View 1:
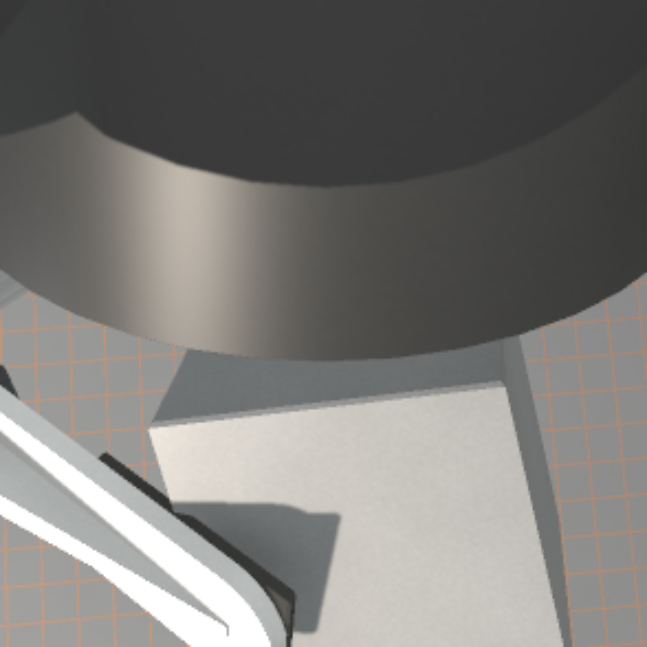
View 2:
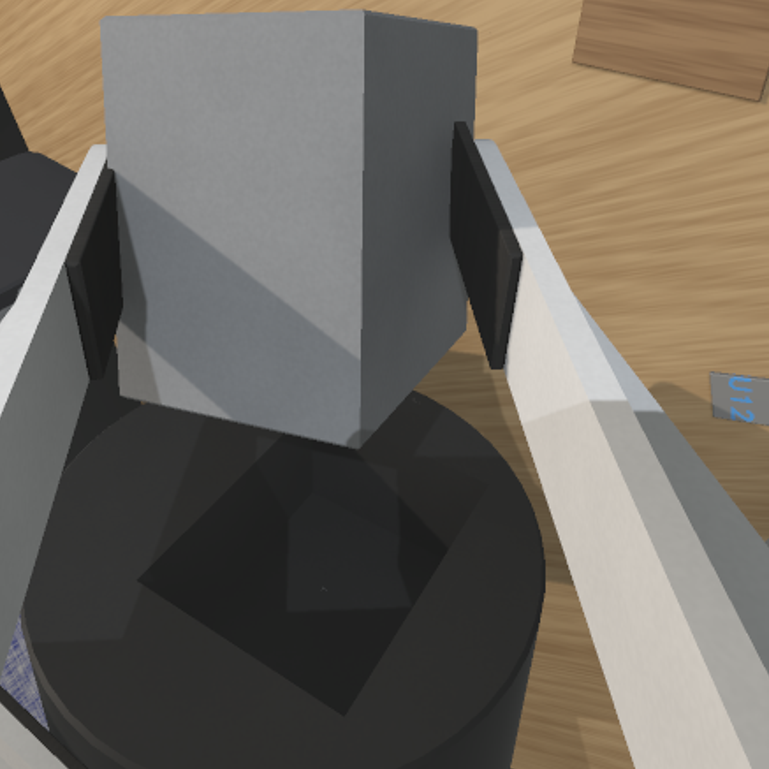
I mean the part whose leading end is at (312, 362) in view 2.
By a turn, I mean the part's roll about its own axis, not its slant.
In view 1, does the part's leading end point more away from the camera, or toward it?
toward
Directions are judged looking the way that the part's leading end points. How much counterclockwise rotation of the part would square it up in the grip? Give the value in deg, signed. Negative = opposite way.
28
